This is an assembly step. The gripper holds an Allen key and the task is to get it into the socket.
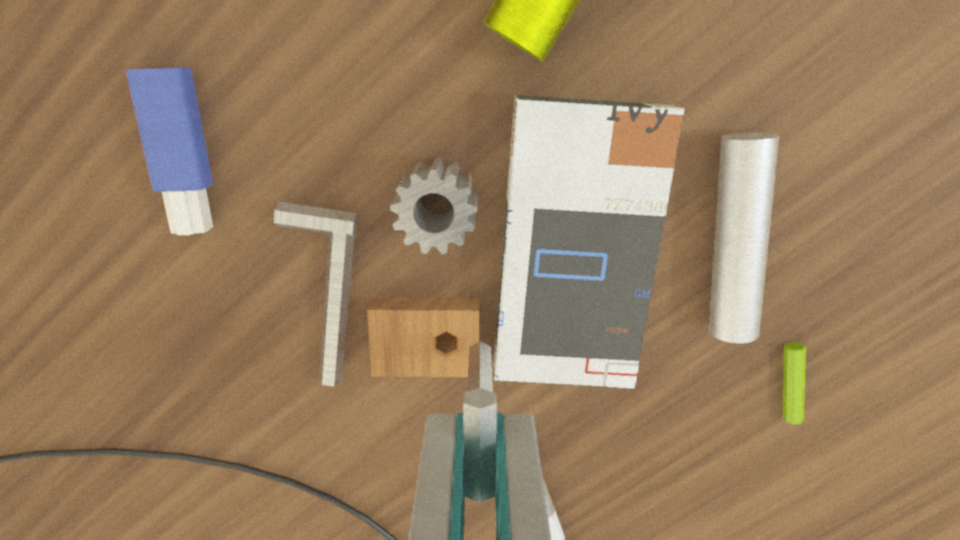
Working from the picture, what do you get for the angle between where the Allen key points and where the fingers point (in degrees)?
0°

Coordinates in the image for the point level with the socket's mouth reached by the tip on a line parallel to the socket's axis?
[479, 342]

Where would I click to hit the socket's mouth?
[446, 344]

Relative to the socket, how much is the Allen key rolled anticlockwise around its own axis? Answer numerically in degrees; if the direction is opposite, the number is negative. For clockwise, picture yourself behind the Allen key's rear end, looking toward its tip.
0

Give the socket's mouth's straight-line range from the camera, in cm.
21.3 cm

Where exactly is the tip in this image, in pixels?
[479, 351]

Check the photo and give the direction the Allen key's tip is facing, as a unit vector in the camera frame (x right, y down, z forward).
[0.00, -0.35, 0.94]

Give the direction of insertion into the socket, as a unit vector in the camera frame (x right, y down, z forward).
[0.00, -0.35, 0.94]

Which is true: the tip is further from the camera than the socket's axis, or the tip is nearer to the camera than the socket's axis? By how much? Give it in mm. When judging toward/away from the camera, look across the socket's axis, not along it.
Nearer, 1.3 mm

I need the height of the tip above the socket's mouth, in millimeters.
6.7 mm

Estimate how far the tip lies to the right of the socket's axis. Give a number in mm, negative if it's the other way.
+12.2

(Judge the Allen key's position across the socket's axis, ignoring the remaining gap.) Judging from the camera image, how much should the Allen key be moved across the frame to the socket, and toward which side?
12.2 mm toward the left
